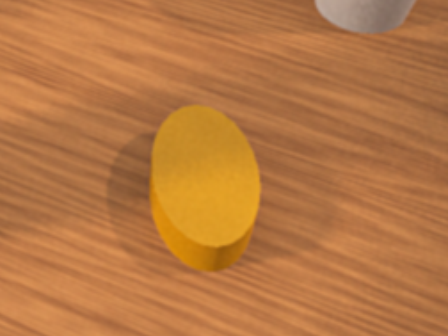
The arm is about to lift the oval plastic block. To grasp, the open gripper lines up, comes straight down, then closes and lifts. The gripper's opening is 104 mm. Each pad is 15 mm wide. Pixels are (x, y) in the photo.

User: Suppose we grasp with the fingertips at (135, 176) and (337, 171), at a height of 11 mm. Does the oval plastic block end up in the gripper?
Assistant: Yes.
